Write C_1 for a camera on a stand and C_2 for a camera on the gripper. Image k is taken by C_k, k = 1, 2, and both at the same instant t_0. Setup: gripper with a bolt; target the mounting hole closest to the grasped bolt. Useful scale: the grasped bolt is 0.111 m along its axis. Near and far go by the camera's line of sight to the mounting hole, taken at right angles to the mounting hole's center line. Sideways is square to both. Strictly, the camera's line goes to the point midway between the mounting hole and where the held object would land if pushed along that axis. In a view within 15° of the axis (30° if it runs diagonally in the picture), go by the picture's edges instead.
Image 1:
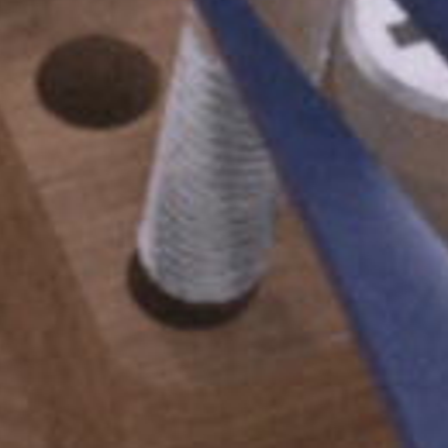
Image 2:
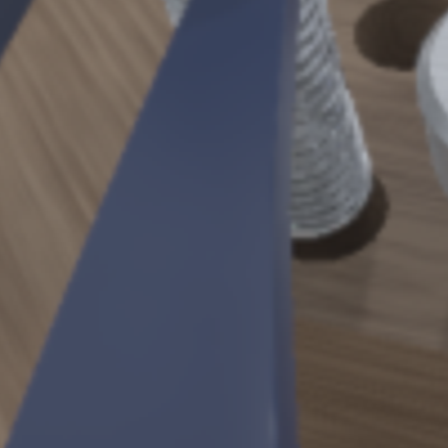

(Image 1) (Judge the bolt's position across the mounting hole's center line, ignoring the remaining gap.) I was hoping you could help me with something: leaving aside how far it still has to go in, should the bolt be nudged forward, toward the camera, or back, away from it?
back
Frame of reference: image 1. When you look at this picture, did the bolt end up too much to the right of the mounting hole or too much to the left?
right
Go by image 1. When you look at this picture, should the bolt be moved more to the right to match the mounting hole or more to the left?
left
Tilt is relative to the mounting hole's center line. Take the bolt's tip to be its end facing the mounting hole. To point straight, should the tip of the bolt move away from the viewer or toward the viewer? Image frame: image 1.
toward
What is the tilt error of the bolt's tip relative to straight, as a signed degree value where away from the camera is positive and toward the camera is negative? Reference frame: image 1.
+4.1°
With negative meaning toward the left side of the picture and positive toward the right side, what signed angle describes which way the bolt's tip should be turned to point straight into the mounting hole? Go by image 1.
+6.0°
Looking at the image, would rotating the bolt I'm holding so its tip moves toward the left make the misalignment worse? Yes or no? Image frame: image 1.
Yes
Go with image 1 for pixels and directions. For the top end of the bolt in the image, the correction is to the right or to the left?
left
